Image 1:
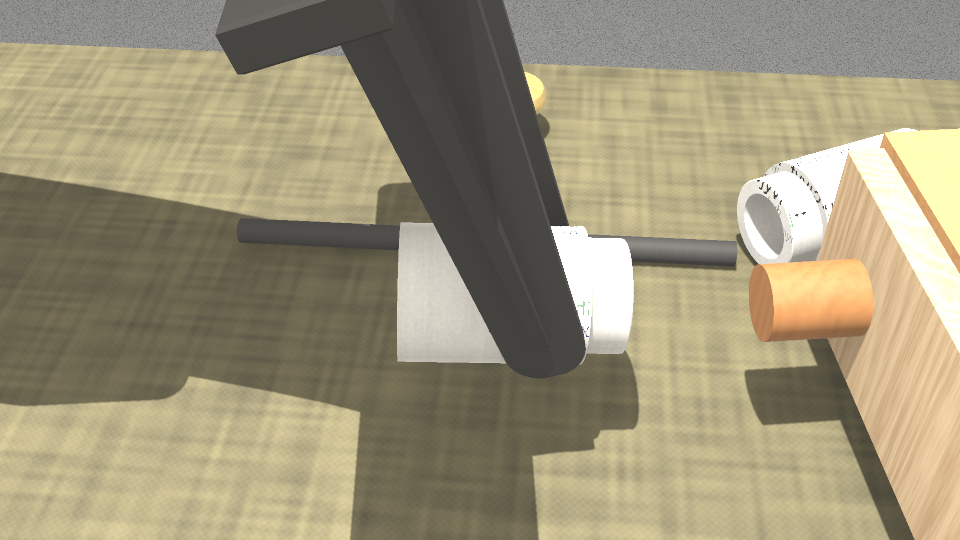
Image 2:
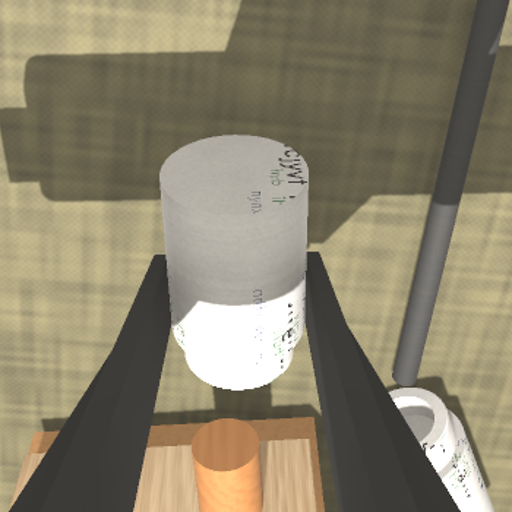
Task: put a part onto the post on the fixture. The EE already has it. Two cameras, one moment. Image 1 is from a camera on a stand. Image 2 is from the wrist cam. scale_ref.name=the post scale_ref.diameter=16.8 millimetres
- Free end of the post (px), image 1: (760, 303)
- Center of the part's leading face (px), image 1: (622, 296)
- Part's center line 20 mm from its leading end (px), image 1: (531, 294)
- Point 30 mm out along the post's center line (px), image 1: (623, 311)
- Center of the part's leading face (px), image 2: (239, 348)
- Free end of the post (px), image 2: (225, 443)
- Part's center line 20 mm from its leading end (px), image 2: (237, 282)
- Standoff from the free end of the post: 29.2 mm
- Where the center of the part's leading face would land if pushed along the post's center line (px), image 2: (247, 439)
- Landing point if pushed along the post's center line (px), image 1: (753, 288)

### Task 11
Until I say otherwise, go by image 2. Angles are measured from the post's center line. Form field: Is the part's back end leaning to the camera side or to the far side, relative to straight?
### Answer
The back end leans 4° to the camera side.

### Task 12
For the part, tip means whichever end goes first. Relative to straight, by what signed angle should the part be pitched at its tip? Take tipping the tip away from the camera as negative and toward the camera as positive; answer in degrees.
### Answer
+4°
